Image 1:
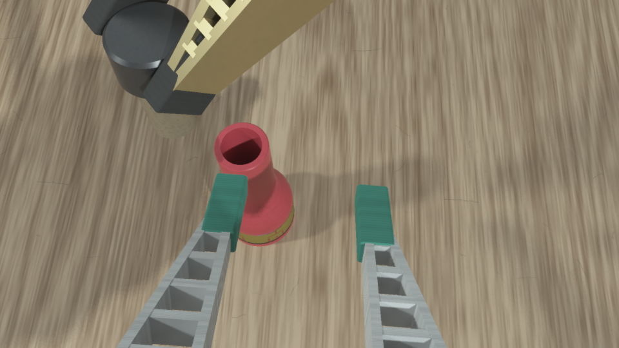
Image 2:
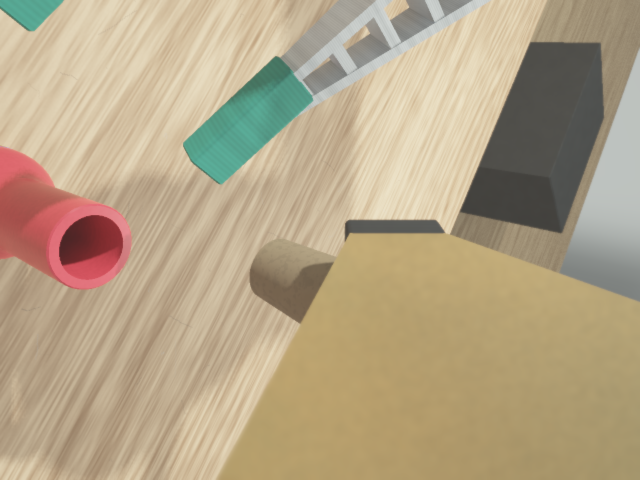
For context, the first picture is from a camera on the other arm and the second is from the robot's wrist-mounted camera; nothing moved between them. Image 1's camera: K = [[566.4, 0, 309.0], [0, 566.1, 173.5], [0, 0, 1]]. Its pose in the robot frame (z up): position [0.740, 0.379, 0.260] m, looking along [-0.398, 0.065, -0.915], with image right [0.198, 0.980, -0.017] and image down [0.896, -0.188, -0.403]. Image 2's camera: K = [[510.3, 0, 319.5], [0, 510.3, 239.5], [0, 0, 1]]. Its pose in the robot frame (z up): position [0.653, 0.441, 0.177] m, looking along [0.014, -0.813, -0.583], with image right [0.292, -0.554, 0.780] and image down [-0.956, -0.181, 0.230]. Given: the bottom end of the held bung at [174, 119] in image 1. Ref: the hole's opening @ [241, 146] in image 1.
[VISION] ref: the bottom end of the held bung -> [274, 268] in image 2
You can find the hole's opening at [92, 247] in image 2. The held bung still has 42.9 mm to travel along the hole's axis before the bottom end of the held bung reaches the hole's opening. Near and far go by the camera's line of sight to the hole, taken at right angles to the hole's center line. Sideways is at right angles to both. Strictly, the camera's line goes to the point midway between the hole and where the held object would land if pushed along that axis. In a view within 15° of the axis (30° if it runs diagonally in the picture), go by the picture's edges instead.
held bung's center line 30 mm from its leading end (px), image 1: [154, 56]
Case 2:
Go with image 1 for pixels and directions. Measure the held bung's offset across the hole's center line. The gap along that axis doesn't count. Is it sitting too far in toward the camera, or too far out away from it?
Too far in toward the camera
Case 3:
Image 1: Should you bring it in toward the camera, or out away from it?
Out away from it
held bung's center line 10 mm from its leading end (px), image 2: [305, 284]
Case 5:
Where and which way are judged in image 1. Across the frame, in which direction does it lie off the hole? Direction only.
left
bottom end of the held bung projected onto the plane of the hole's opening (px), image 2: [159, 227]
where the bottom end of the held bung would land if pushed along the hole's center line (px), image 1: [200, 174]
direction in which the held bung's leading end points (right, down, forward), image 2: [-0.72, -0.29, 0.63]
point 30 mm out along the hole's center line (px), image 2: [166, 281]
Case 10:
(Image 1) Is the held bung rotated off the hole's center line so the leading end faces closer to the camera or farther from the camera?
closer
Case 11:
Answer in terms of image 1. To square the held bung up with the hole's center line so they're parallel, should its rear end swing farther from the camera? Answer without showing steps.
no
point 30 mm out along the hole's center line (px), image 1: [230, 106]
